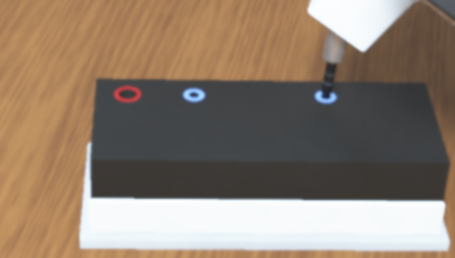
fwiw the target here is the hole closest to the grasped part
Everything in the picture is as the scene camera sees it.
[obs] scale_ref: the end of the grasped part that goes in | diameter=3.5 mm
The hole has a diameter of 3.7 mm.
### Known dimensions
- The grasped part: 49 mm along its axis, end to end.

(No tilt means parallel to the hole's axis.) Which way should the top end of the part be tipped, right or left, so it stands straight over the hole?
It should be tipped left.
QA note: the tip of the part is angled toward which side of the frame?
Left
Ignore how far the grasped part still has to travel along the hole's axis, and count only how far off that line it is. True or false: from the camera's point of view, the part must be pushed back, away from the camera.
True
